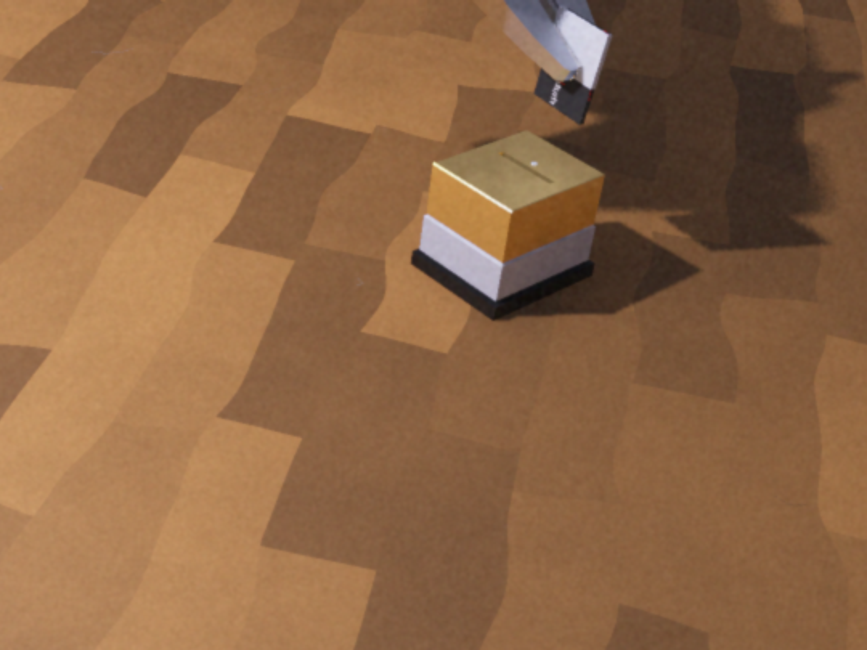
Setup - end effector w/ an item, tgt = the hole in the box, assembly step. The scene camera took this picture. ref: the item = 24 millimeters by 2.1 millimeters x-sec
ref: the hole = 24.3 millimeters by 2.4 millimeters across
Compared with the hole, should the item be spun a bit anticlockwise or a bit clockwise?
anticlockwise
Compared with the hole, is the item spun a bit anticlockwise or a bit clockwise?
clockwise
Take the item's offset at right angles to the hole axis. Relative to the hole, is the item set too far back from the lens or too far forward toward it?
Too far back from the lens, 20.9 mm.
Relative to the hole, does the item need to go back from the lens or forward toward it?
Forward toward the lens, 20.9 mm.
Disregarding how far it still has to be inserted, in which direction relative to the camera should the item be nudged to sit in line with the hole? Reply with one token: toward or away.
toward
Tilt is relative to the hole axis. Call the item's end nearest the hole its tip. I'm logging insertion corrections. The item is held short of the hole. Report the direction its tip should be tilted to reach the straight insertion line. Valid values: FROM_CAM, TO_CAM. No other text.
FROM_CAM
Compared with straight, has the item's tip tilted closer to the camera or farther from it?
Closer to the camera.
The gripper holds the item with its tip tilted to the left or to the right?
The tip is tilted to the left.
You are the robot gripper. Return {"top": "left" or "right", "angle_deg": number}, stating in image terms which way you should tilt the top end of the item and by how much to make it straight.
{"top": "left", "angle_deg": 6}
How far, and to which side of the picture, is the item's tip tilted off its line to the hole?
6° to the left
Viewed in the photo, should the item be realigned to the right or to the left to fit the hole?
Left
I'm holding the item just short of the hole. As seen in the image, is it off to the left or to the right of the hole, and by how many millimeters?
To the right, 7.1 mm
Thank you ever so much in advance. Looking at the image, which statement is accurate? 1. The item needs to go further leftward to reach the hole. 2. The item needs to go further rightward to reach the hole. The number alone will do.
1
